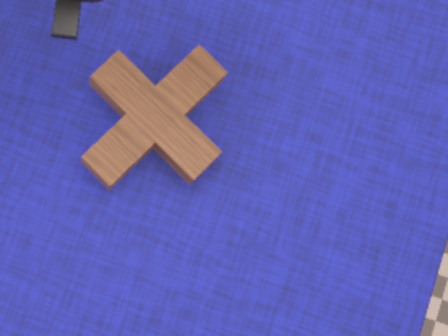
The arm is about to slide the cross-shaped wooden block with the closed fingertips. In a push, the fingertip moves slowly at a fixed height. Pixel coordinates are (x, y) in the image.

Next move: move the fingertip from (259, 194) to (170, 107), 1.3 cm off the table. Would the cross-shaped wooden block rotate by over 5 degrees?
Yes.
